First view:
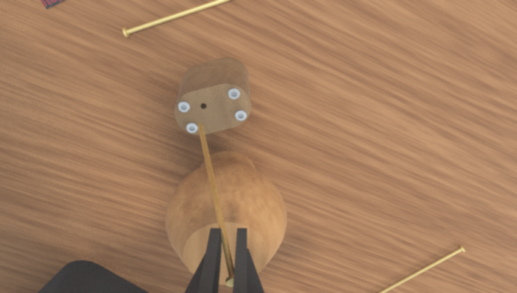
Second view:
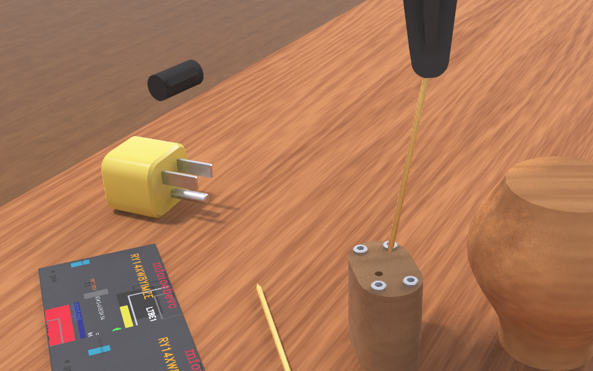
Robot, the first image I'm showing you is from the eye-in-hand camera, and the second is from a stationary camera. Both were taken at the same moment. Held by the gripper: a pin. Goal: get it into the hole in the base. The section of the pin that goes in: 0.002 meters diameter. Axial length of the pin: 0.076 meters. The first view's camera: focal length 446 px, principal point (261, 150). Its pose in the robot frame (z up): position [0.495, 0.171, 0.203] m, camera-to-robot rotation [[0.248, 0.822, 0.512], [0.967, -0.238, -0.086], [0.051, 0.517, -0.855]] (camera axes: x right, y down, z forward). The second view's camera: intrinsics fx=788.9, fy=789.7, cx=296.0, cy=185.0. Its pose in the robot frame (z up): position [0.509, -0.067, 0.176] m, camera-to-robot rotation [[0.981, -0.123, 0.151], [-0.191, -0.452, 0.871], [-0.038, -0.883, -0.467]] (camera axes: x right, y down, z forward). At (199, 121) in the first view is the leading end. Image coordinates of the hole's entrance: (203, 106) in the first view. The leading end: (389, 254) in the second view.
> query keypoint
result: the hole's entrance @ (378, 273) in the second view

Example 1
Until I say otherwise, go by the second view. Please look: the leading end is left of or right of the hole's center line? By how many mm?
right, 3.1 mm
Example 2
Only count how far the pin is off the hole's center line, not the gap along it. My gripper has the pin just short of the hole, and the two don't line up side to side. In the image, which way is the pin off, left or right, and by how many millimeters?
Right, 3.1 mm
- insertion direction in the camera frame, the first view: [-0.05, -0.52, 0.85]
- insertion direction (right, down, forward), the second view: [0.04, 0.88, 0.47]
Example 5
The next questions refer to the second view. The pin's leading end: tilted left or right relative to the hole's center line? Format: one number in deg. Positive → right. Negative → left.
-10
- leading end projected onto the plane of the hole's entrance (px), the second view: (388, 276)
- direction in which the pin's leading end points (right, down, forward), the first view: [-0.23, -0.65, 0.72]
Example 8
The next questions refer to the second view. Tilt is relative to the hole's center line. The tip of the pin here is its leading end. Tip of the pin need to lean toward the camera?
No
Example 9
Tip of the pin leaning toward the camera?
Yes
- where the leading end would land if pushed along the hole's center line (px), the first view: (200, 112)
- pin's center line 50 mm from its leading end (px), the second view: (421, 99)
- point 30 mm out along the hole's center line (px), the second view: (379, 191)
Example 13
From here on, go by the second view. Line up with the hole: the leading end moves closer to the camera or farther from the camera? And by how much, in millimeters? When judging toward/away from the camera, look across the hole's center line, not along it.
farther, 1.2 mm
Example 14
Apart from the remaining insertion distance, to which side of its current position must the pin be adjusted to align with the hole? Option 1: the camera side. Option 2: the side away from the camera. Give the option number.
2
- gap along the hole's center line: 8.1 mm
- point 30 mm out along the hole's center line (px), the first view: (198, 142)
